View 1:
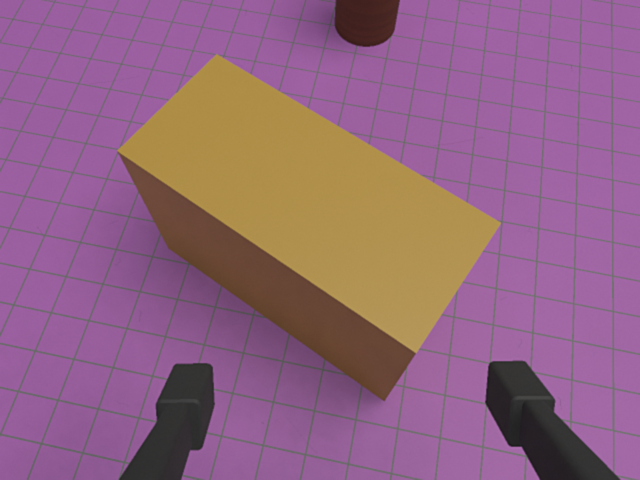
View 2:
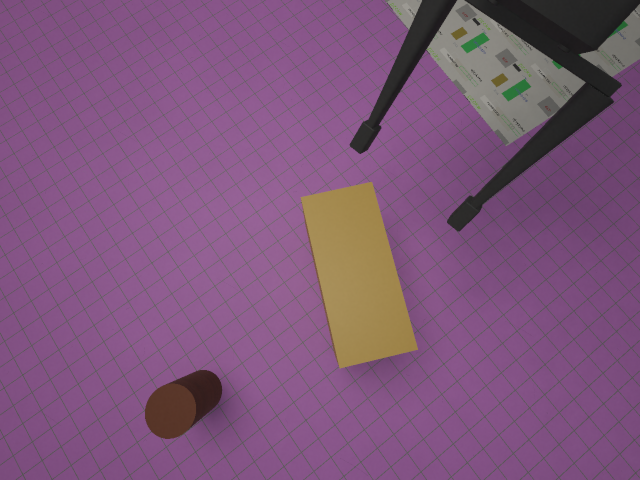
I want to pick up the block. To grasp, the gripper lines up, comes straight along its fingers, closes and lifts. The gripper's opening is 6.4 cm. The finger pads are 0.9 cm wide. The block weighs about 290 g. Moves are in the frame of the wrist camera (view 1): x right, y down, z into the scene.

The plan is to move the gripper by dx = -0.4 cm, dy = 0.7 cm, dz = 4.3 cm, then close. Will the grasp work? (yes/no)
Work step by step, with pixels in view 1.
Open fingertips: (225, 374) and (433, 372)
Their height above the table: 3.5 cm
Way in: clear.
The fingers overlap it by 0.9 cm from their tips.
They meet a corner or a slope.
That's too steep for friction to hold.
Answer: no
